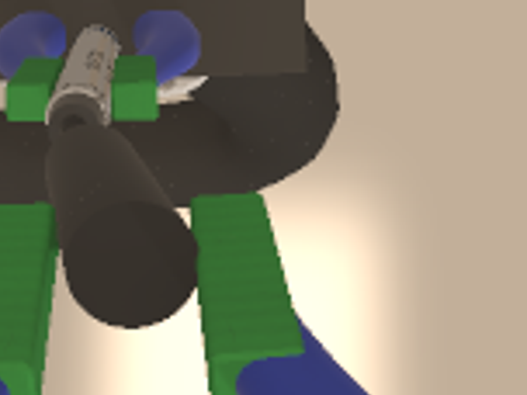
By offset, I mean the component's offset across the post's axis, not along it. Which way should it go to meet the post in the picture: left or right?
Left

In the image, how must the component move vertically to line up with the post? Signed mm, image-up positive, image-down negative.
+2.7 mm

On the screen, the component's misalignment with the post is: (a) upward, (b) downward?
(b) downward

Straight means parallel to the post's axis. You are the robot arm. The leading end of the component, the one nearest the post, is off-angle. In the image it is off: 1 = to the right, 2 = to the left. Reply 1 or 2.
2

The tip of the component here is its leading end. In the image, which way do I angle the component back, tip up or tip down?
Tip up
